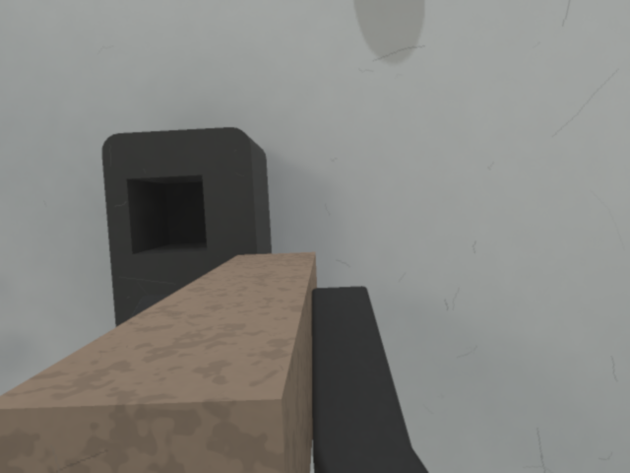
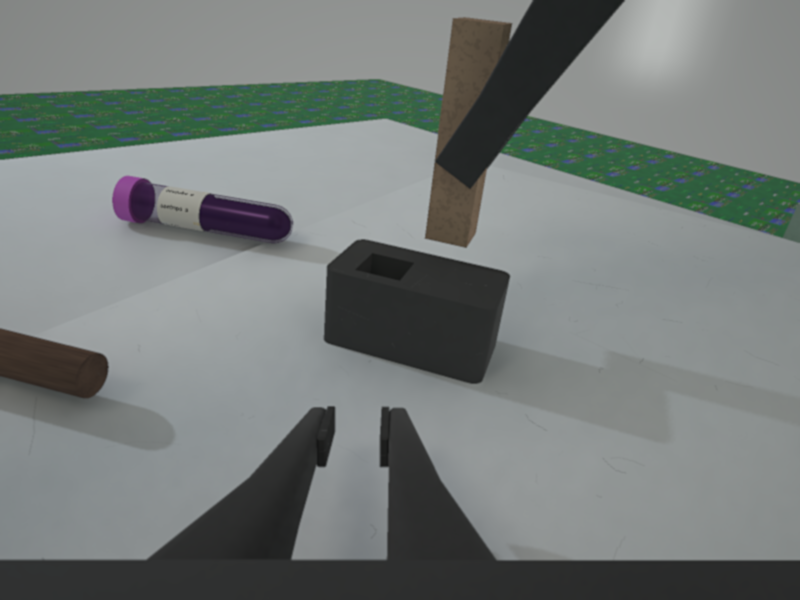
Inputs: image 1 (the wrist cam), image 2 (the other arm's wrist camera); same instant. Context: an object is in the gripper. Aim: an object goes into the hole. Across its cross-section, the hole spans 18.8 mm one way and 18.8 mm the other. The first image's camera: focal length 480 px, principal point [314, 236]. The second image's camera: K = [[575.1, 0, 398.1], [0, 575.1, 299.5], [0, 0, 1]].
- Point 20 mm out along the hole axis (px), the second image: [389, 219]
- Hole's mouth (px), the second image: [385, 266]
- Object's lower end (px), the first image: [278, 292]
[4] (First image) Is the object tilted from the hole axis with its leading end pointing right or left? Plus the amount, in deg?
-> 1° right
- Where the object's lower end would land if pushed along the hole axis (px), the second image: [448, 252]
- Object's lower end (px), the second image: [450, 236]
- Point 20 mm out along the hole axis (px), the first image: [135, 217]
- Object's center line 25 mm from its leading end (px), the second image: [459, 179]
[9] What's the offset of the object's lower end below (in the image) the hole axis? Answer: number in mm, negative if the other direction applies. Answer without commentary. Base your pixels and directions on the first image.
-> 17.8
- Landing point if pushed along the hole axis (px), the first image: [281, 286]
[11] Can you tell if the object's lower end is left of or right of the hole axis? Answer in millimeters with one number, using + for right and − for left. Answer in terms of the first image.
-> 28.3
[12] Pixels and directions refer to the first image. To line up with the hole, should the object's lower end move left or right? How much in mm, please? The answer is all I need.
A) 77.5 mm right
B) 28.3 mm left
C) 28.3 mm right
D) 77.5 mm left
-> B
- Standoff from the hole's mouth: 7.8 mm
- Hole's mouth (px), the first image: [167, 214]
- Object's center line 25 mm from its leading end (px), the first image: [264, 317]
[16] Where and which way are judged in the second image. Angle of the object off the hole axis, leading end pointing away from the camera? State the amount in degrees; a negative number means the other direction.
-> 1
